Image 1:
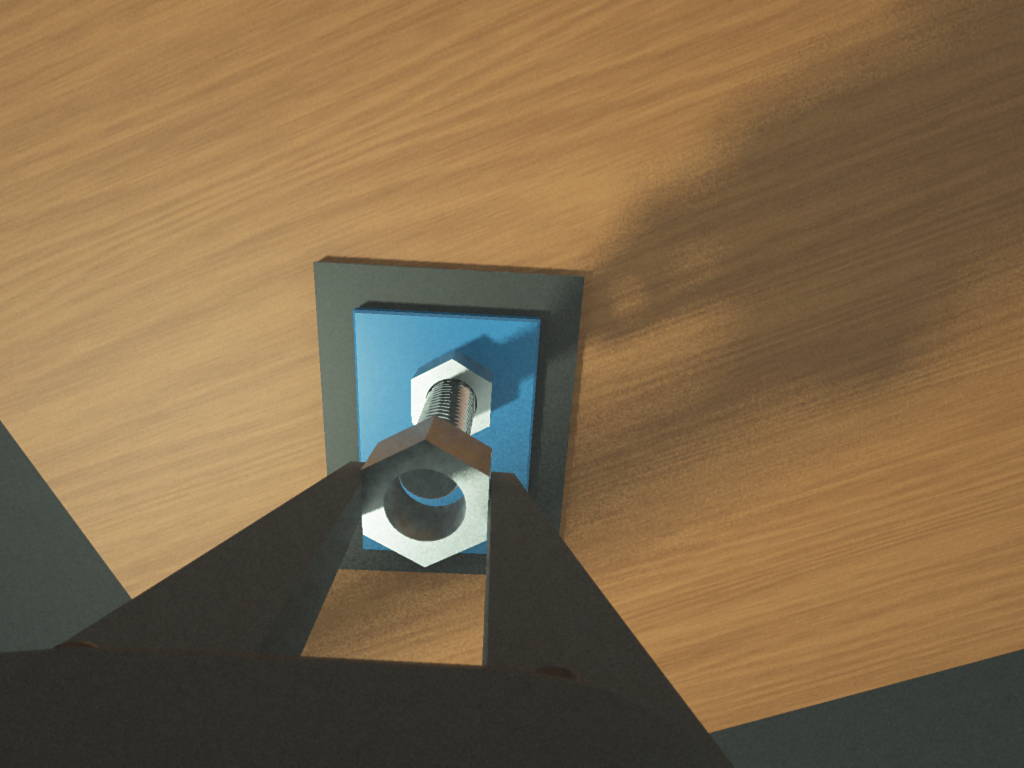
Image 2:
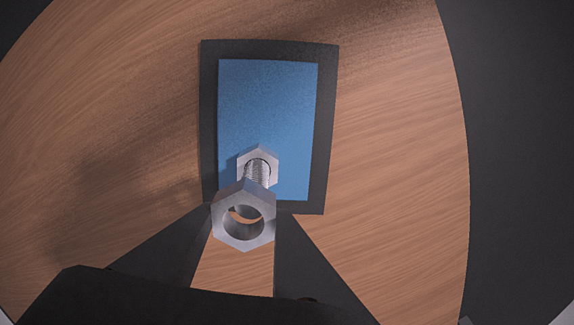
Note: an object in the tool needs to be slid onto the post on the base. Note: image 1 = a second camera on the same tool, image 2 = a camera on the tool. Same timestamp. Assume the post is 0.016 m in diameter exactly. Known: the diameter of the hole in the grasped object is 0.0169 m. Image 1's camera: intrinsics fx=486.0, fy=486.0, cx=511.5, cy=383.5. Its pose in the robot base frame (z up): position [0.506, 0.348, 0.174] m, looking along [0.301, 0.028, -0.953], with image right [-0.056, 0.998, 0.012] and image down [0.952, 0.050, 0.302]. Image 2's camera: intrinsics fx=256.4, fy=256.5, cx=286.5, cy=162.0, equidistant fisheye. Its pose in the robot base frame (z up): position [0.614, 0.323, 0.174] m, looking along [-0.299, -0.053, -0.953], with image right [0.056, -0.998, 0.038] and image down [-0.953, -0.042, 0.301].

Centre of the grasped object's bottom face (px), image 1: x=435, y=474
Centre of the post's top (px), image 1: x=429, y=471
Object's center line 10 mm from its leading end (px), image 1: x=427, y=496
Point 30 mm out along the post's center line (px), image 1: x=404, y=552
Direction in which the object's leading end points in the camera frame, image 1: [0.00, -0.30, 0.95]
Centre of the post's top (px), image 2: x=250, y=205
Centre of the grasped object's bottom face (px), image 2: x=246, y=207
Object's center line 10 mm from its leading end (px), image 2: x=244, y=218
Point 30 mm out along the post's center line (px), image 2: x=242, y=244
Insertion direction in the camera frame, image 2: [-0.04, -0.30, 0.95]
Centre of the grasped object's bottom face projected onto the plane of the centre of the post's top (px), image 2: x=246, y=205
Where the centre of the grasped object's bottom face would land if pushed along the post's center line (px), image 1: x=436, y=470
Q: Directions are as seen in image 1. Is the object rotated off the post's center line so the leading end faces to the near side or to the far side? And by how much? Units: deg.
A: 0°
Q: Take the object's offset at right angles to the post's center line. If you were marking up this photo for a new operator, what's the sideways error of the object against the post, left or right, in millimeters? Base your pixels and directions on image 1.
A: Right, 1.4 mm
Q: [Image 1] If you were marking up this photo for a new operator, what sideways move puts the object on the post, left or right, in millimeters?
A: Left, 1.4 mm
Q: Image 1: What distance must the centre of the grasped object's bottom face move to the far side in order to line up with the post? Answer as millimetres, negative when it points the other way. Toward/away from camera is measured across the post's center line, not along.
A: 0.6
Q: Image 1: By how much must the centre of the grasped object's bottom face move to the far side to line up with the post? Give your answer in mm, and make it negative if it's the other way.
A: 0.6
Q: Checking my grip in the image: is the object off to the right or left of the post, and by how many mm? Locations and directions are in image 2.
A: Left, 1.5 mm
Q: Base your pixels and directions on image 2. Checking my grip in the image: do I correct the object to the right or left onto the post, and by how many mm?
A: Right, 1.5 mm
